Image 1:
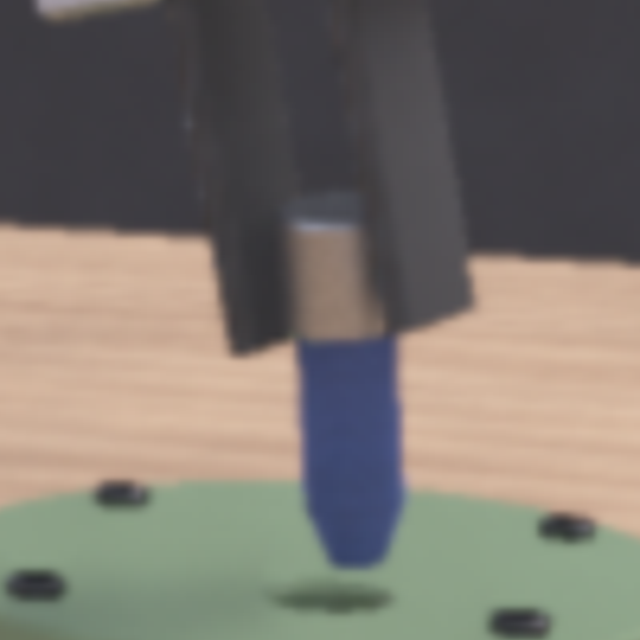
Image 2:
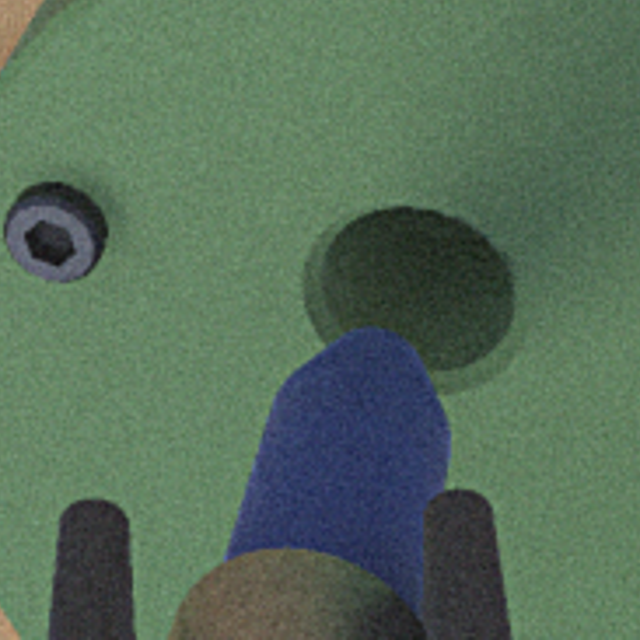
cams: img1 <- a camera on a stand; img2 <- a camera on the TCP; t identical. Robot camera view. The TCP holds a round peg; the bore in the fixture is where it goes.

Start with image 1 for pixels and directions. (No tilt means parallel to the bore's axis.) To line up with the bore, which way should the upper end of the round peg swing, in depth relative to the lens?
Away from the lens
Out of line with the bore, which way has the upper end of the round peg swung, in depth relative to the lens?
Toward the lens
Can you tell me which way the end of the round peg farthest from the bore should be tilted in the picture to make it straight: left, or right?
Right
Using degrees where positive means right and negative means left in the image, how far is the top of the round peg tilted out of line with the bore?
-5.1°
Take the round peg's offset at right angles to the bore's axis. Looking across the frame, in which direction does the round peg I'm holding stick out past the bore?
To the right.
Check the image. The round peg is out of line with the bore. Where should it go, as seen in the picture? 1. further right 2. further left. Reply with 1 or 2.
2
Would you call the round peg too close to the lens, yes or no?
No
